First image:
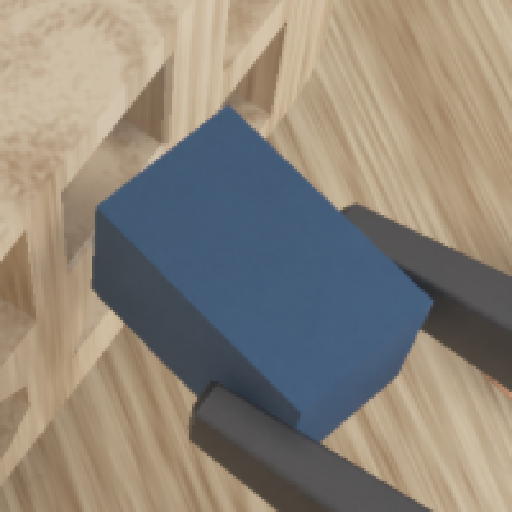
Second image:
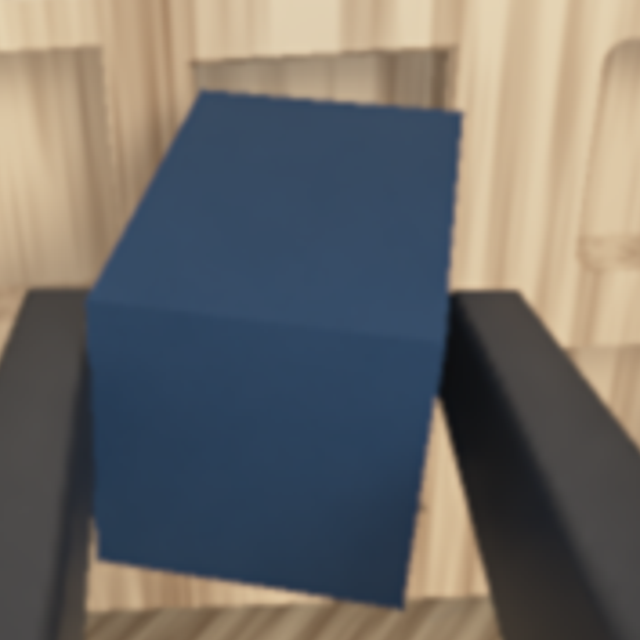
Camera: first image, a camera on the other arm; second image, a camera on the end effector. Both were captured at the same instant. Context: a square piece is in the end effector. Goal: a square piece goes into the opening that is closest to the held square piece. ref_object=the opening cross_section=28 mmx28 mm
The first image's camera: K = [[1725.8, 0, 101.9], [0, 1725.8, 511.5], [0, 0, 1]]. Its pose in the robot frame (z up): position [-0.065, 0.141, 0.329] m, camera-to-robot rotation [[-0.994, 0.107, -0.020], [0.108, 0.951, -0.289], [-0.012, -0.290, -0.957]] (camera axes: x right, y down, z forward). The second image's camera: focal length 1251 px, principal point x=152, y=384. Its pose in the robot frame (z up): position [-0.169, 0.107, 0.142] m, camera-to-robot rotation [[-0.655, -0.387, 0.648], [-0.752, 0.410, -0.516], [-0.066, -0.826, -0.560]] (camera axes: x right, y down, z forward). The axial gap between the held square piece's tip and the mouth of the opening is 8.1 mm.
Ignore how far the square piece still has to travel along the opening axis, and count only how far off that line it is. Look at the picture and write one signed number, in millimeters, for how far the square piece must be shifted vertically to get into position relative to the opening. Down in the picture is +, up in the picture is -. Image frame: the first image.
-1 mm
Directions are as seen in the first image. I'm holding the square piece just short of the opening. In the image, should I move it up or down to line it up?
up
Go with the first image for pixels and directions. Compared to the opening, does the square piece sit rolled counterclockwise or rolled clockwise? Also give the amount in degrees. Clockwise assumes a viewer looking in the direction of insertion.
Clockwise, 4°
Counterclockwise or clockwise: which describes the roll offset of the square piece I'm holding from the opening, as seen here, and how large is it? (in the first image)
Clockwise, 4°.
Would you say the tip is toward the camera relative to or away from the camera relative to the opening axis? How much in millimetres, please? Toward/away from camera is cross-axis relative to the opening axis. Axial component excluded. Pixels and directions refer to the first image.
Away, 1 mm
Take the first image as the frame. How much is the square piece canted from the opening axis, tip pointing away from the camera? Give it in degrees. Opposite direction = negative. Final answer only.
5
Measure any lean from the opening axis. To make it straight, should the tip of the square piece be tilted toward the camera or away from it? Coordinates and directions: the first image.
The tip should be tilted 5° toward the camera.
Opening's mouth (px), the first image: x=118, y=167
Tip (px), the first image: x=157, y=199
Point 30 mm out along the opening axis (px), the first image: x=273, y=265
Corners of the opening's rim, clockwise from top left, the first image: x=170, y=57, x=166, y=146, x=70, y=269, x=64, y=191
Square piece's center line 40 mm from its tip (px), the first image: x=330, y=372
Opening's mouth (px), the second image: x=319, y=178
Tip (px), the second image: x=320, y=218
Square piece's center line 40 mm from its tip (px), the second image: x=262, y=429
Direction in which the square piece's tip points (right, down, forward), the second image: [0.23, -0.56, 0.80]
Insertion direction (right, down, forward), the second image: [0.01, -0.56, 0.83]
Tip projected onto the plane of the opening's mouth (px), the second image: x=313, y=186
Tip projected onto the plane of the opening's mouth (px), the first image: x=116, y=173
